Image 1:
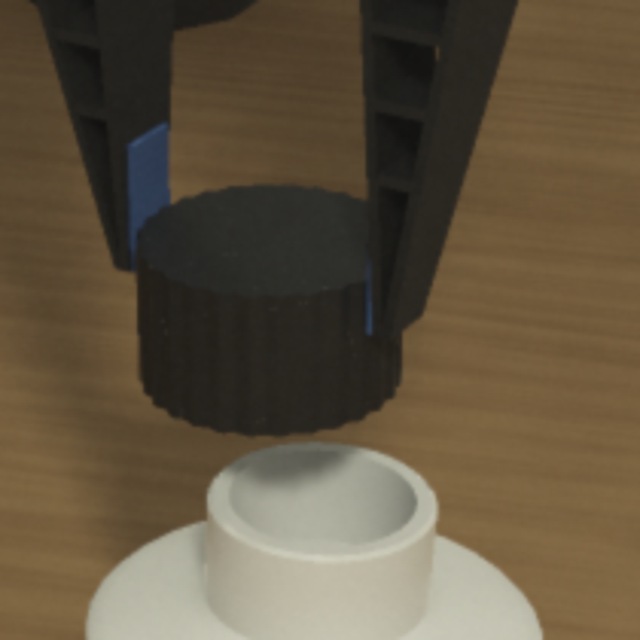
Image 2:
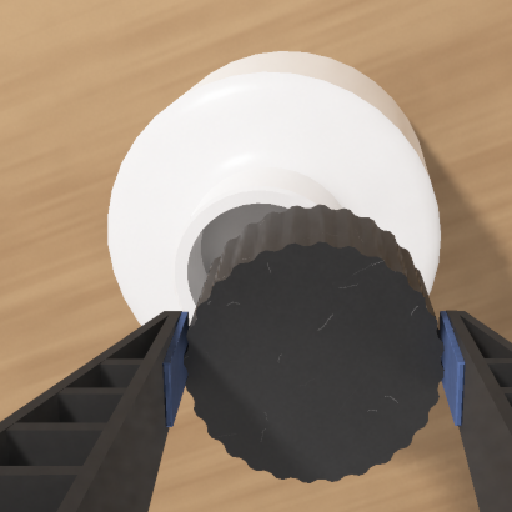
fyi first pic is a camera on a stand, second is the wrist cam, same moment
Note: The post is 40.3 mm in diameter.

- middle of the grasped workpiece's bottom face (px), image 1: [270, 374]
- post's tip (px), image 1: [322, 497]
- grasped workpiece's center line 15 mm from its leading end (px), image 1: [270, 295]
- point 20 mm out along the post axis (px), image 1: [328, 396]
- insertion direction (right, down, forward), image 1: [-0.03, 0.81, 0.58]
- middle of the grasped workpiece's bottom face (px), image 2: [314, 314]
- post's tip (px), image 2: [262, 276]
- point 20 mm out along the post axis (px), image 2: [251, 308]
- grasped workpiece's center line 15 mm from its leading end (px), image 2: [314, 343]
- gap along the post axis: 19.7 mm
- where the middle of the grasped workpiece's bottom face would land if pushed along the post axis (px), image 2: [318, 282]
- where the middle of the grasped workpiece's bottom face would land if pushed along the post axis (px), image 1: [265, 473]
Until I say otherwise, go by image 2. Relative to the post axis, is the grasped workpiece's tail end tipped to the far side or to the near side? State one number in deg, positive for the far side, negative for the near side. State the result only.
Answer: -0.9
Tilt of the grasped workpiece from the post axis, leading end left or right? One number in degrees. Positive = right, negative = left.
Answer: -2.7
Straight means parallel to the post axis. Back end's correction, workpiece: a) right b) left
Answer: b
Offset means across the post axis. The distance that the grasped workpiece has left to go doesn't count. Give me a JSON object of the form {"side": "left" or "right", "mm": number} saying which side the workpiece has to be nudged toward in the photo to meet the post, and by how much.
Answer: {"side": "left", "mm": 12.4}
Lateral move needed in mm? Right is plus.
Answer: -12.4 mm
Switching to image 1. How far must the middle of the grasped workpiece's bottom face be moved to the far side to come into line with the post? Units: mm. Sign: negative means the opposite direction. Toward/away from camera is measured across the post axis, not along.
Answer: -7.2
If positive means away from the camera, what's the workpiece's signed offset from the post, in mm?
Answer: +7.2 mm
